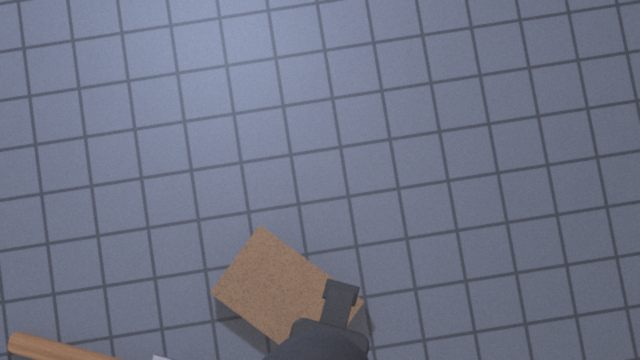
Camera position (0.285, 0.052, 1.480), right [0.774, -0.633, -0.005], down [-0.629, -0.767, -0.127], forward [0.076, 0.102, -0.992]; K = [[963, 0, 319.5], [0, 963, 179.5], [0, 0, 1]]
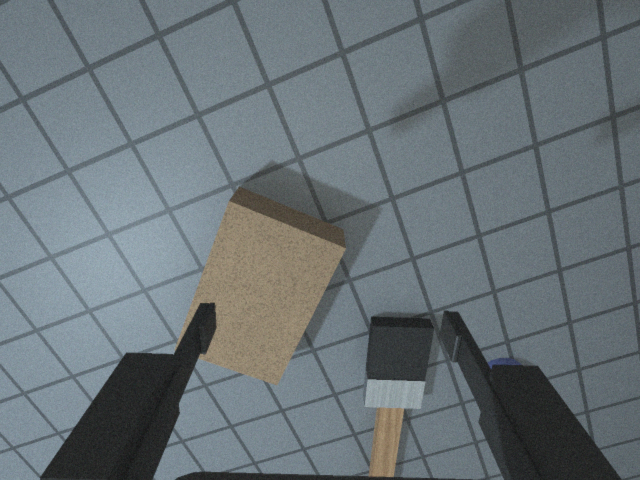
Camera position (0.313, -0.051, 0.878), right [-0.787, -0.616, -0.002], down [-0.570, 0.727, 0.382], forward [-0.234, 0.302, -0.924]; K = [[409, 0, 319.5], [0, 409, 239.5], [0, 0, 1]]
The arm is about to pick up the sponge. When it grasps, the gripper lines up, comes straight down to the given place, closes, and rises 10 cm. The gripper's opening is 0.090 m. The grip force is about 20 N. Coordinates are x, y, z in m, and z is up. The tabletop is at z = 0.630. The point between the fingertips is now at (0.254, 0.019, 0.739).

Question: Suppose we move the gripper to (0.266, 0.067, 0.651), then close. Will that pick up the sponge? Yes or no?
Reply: Yes
